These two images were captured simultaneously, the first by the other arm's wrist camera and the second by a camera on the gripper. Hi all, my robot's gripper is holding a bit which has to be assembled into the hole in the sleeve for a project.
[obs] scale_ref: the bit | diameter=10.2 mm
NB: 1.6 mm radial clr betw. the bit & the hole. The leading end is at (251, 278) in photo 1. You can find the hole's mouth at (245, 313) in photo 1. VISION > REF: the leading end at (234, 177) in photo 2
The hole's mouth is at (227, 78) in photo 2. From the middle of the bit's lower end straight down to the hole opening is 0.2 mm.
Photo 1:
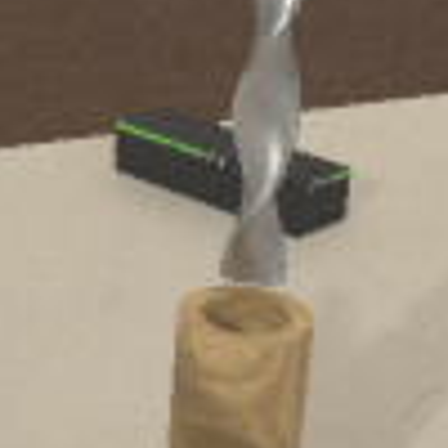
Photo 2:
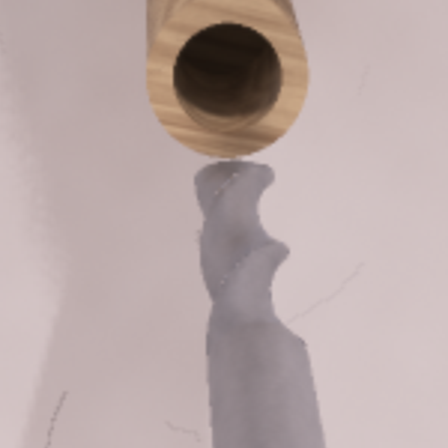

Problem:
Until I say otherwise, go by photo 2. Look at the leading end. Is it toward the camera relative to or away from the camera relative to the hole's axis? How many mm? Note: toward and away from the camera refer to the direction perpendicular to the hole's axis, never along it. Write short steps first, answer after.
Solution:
Photo 2: leading end at (234, 177), hole at (227, 78)
Photo 1: leading end at (251, 278), hole at (245, 313)
Let g be the gap along the axis, d the offset away from photo 2's camera, and s the offset to the right in photo 2
s ≈ -0.7 mm
In photo 2 it looks 11.9 mm out along the axis: 0.28 g + 0.96 d + 0.01 s = 11.9
In photo 1 it looks 5.4 mm out along the axis: 0.9 g + 0.43 d - 0.01 s = 5.4
Solving: g = 0.1 mm, d = 12.4 mm
Final answer: 12.4 mm away
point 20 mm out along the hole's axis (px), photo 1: (256, 185)
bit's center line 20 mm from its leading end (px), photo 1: (262, 155)
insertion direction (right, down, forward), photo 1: [-0.04, 0.93, 0.35]
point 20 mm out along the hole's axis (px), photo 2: (234, 130)
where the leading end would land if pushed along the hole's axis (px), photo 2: (234, 177)
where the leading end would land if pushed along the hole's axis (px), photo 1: (251, 279)

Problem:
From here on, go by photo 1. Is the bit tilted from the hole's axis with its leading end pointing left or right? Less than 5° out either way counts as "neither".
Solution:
neither
